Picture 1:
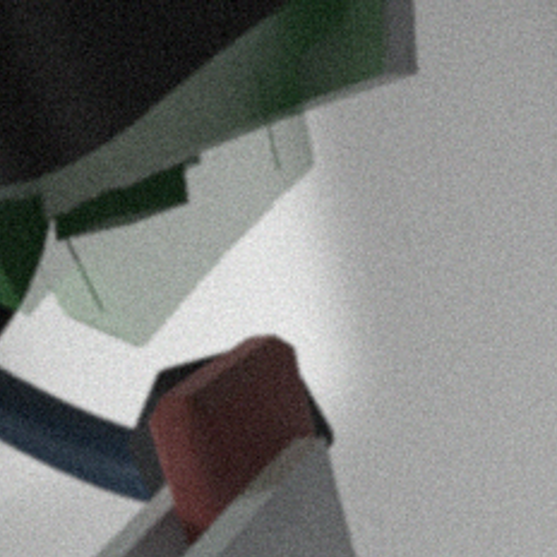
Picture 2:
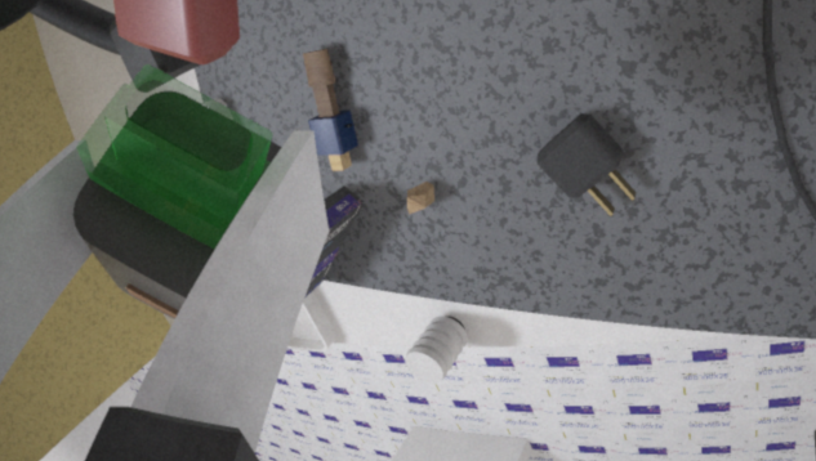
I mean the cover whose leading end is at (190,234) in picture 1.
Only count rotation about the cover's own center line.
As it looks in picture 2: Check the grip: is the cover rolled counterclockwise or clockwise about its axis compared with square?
clockwise
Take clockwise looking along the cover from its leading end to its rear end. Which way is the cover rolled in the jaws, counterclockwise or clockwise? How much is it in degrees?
16° clockwise
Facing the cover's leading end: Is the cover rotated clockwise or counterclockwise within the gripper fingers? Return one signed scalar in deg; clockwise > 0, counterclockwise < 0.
16
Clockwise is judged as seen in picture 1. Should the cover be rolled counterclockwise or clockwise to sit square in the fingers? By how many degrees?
16° clockwise
